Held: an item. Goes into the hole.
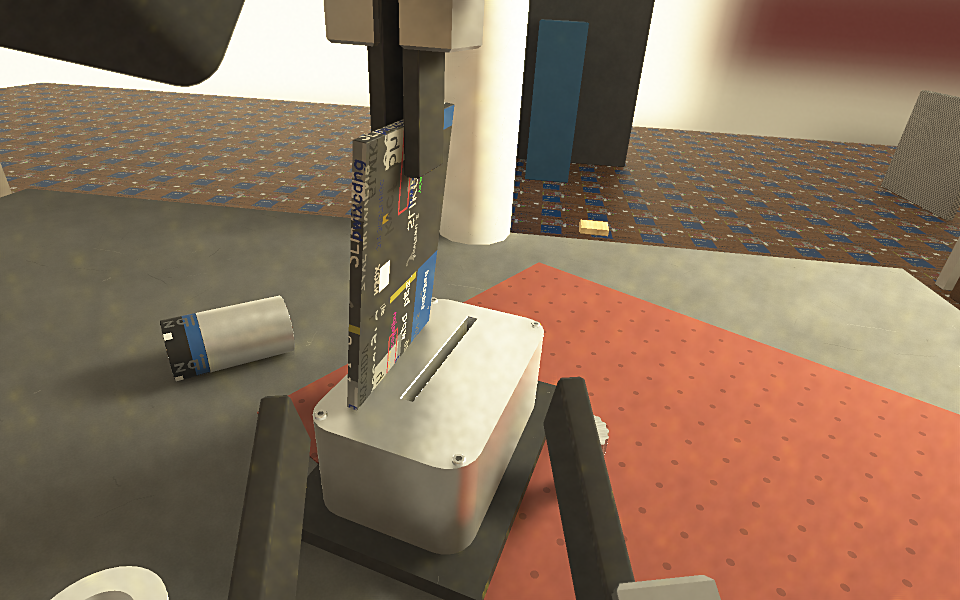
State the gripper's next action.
Swing the item's top 5° left and 4° farther from the camera, pivoting on its leading end. Twist it 3° clockwise, as seen from its top. Shift the item 21.5 mm right and 4.8 mm farther from the camera. Then guide it straight in.
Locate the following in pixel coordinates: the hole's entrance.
(443, 353)
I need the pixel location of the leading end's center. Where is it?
(393, 358)
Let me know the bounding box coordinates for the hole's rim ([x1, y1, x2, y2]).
[401, 316, 476, 401]
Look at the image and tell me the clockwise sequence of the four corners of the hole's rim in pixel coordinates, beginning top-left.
(467, 316), (476, 318), (412, 401), (401, 397)
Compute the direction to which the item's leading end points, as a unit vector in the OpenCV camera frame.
[-0.15, 0.84, 0.52]
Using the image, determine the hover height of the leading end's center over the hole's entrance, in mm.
1.1
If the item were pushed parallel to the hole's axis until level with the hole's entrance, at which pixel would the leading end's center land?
(393, 360)
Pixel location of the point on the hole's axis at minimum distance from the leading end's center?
(443, 351)
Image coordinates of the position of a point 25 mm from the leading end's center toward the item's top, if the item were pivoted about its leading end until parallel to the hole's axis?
(391, 307)
